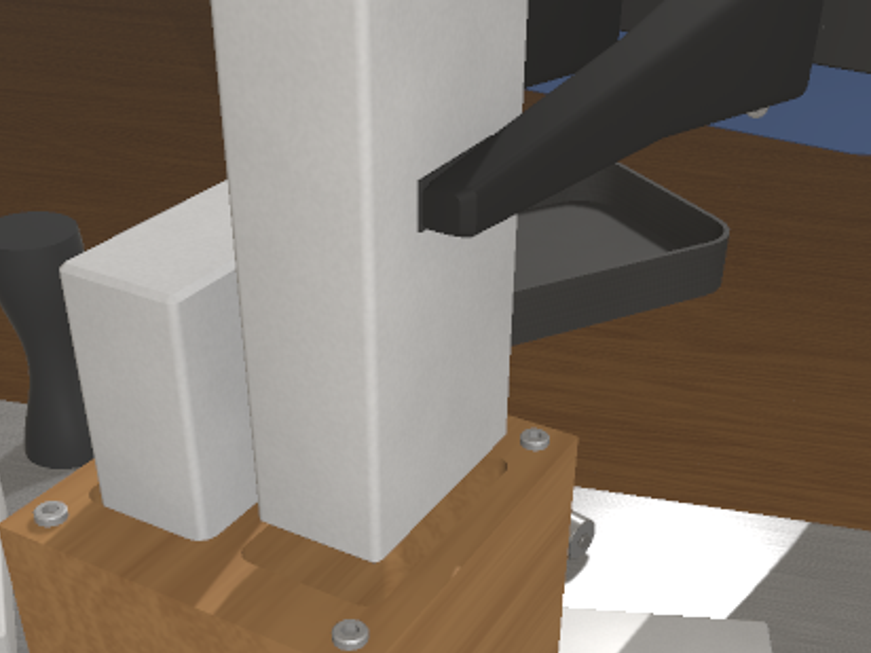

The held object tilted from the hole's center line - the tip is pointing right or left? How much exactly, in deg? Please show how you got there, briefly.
Tip at (389, 477)
50 mm back along its center line: (384, 153)
If it were straight, that would be at (384, 153)
The difference has a component of 0.0 px right
At about 7.91 px/mm, that's 0.0 / 7.91 = 0.0 mm
Its top leans asin(0.0 / 50) = 0° that way
=> 0°
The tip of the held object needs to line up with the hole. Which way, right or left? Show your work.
Tip at (389, 477), hole at (381, 506)
Gap along the axis ≈ 5.3 mm
Pushed straight in, it lands at (390, 505)
Its miss has a component of 8.2 px right
Scale that way ≈ 6.54 px/mm
Offset = 8.2 / 6.54 = 1.3 mm
=> left
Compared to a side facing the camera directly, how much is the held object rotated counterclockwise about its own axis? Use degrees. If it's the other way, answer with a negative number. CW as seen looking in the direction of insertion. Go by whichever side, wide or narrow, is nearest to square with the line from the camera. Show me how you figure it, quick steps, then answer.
Across its tip, its midline runs from (338, 459) to (442, 495)
Square to the camera, that would run from (327, 478) to (450, 476)
So it's rolled about 32° clockwise
=> -32
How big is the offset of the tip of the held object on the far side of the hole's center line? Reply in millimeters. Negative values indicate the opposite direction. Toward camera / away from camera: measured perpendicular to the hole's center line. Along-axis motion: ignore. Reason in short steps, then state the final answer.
Tip at (389, 477), hole at (381, 506)
Gap along the axis ≈ 5.3 mm
Pushed straight in, it lands at (390, 505)
Its miss has a component of 0.5 px to the far side
Scale that way ≈ 3.85 px/mm
Offset = 0.5 / 3.85 = 0.1 mm
=> 0.1
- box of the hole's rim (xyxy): [232, 421, 514, 611]
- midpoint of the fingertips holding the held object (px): (344, 189)
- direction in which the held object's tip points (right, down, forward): [-0.03, 0.81, 0.59]
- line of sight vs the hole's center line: 54°
